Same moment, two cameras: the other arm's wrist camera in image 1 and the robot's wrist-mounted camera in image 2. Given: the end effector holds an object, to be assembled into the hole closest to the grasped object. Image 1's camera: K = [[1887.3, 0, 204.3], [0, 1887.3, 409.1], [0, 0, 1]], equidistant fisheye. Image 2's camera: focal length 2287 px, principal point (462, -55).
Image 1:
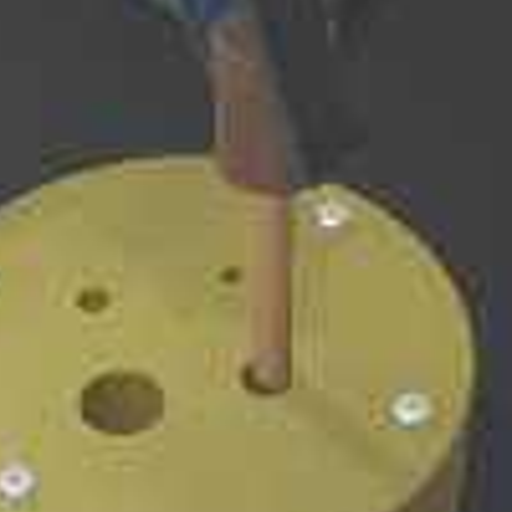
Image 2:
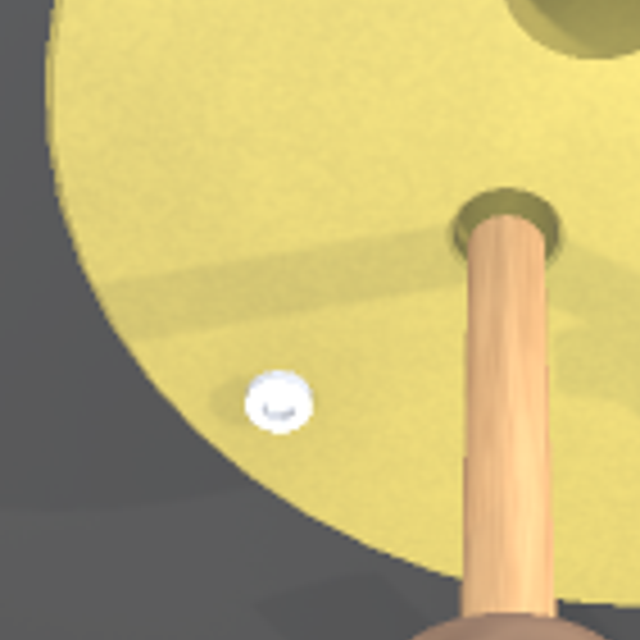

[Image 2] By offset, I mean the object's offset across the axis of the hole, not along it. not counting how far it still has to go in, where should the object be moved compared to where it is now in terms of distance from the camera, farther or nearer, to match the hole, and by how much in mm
nearer, 1 mm

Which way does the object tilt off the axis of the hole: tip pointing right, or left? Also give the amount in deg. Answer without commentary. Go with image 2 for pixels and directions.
0°
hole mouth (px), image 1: (267, 376)
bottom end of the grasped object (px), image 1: (272, 373)
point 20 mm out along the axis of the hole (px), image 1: (268, 280)
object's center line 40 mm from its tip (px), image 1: (274, 170)
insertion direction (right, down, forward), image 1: [0.02, 0.67, 0.75]
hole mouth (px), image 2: (506, 236)
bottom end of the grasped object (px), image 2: (506, 246)
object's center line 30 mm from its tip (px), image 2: (507, 551)
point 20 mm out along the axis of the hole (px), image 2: (506, 426)
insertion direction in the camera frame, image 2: [0.01, -0.49, 0.87]
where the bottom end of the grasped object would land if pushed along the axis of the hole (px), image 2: (506, 245)
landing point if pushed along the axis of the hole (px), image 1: (272, 374)

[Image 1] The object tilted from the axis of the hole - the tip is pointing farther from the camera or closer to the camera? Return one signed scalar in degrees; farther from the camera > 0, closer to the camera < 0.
0

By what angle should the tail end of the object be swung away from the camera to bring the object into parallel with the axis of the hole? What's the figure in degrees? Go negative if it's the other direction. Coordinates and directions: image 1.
0
